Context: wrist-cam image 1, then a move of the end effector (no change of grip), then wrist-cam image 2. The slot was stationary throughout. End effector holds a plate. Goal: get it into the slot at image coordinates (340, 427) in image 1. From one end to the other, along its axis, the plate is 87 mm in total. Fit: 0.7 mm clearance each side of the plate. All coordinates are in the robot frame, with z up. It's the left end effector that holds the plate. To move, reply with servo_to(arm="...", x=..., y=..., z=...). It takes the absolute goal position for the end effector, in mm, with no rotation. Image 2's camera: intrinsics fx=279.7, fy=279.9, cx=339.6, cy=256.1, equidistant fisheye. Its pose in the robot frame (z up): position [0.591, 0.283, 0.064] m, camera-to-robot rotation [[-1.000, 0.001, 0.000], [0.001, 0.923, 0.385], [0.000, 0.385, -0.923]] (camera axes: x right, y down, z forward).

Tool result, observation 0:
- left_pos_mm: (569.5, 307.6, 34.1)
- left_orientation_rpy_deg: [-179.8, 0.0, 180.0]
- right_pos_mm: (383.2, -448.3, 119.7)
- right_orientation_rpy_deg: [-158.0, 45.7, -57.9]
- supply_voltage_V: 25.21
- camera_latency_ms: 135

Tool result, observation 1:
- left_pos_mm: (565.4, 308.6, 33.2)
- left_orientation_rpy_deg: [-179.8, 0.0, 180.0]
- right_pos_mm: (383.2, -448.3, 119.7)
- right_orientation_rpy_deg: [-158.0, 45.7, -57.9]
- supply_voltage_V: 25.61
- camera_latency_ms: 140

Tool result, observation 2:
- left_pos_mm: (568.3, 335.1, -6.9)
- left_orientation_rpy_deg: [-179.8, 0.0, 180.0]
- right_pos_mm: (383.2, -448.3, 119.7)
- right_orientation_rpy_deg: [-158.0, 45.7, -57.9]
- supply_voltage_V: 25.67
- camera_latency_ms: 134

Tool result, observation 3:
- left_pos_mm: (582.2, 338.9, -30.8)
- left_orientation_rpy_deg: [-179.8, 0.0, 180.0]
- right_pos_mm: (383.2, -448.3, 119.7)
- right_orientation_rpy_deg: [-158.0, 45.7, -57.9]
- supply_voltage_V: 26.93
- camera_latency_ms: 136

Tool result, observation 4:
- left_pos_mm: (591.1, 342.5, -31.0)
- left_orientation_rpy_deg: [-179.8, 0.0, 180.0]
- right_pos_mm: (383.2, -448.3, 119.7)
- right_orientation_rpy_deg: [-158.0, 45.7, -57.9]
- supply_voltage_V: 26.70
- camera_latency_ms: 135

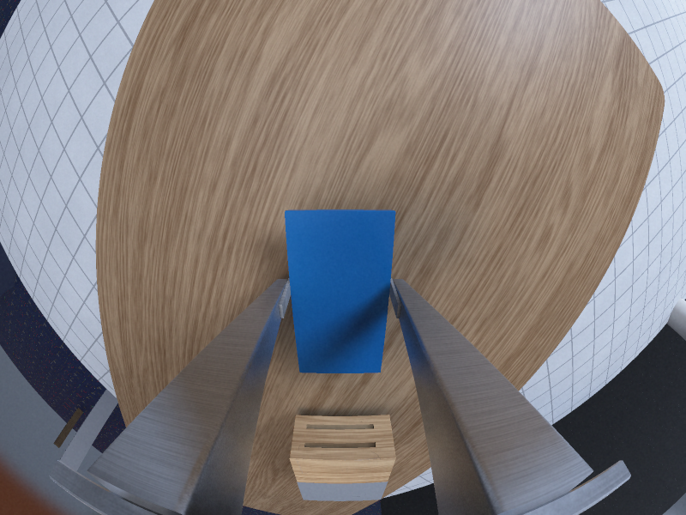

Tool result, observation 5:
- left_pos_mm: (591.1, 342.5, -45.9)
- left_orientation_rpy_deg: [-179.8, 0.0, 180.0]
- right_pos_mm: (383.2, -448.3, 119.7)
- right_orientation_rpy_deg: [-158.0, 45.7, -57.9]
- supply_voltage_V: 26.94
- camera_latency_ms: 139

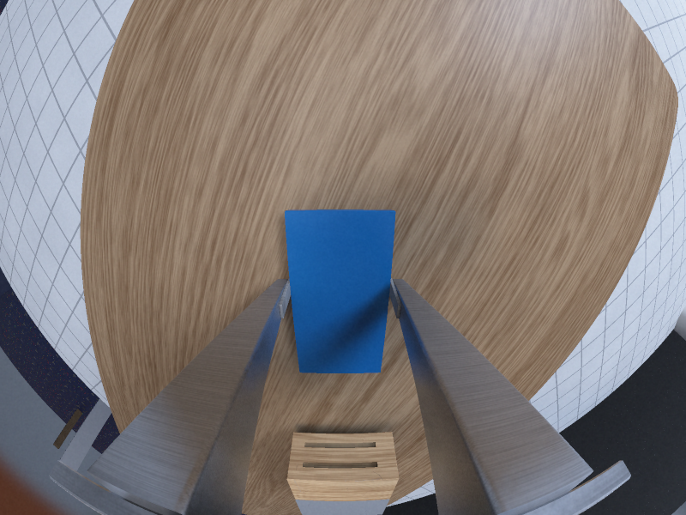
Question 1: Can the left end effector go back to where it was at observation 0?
servo_to(arm="left", x=569.5, y=307.6, z=34.1)
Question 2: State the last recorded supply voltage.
26.94 V
